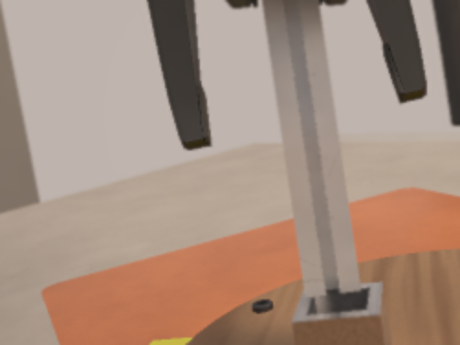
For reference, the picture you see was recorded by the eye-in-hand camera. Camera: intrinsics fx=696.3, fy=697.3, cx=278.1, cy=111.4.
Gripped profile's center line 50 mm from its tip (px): [292, 17]
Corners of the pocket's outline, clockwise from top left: [313, 292], [370, 287], [367, 310], [306, 315]
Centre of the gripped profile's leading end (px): [332, 286]
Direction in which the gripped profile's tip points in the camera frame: [0.15, 0.99, 0.03]

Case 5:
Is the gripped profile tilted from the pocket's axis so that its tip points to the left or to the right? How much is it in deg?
Left, 0.8°

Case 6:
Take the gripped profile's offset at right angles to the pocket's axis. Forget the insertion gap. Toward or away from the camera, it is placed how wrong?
Too far away from the camera

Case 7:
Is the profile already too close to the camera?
No

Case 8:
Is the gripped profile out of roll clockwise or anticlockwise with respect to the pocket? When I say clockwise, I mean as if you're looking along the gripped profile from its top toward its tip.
Anticlockwise
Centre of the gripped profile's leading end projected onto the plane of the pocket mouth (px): [332, 288]
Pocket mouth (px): [339, 300]

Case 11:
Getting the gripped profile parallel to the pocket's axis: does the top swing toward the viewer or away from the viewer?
Toward

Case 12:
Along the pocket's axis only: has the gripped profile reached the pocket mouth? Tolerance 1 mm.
Yes
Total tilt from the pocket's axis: 3.7°
